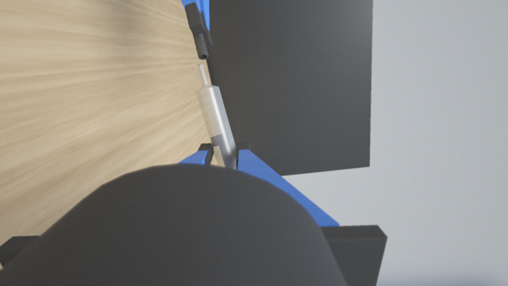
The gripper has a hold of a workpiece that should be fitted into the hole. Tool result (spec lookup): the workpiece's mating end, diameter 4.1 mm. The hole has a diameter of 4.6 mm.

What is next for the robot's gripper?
Tilt the workpiece's rear end 2.1° left and 21.6° toward the camera, pivoting on its tip. Move the workpiece 3.6 mm right and 7.1 mm away from the camera. Then guide it straight in.
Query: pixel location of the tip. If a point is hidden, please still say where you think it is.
[199, 64]
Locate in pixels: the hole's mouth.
[203, 57]
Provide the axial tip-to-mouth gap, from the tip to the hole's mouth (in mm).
10.2 mm
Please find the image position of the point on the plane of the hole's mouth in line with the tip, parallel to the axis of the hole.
[196, 51]
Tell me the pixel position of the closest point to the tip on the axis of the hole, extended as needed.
[206, 69]
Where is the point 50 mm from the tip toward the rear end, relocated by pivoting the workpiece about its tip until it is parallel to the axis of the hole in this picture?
[217, 137]
